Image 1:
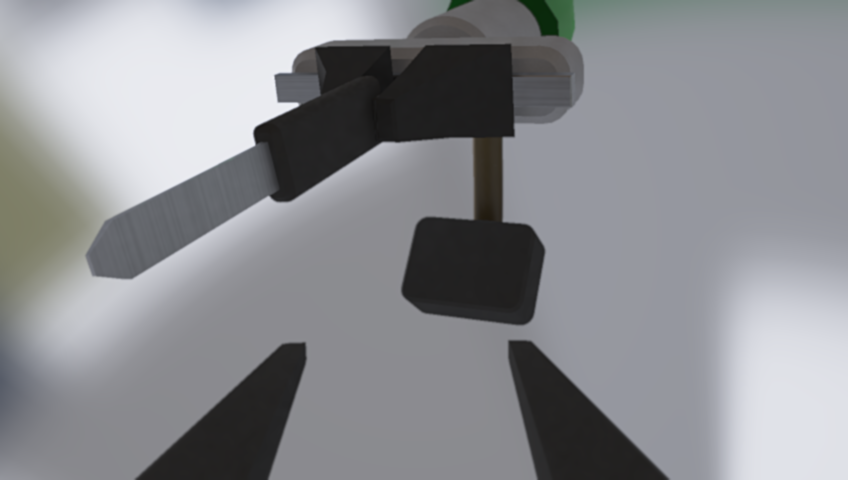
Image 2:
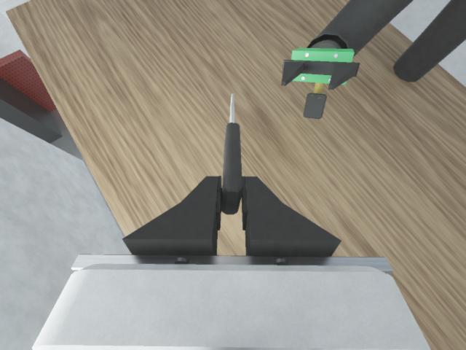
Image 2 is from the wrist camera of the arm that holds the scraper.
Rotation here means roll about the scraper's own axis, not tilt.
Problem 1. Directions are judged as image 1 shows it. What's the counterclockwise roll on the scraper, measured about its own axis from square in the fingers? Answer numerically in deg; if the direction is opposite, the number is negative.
7

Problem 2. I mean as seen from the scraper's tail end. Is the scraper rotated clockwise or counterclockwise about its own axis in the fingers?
Clockwise

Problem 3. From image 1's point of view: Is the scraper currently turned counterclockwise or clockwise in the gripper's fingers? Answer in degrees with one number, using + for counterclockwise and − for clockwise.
7

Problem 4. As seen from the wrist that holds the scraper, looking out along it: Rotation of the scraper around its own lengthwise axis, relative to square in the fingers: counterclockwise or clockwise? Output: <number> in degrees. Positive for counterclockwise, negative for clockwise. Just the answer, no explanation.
-7
